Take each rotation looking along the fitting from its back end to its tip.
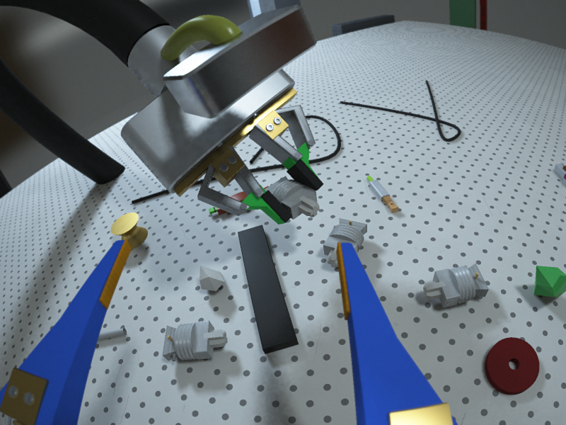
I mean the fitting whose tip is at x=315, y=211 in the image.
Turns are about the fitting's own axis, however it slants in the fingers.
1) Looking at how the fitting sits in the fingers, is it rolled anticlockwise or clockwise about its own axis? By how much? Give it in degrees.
Anticlockwise, 14 degrees
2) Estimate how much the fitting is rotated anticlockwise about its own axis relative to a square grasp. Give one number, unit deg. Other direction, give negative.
14
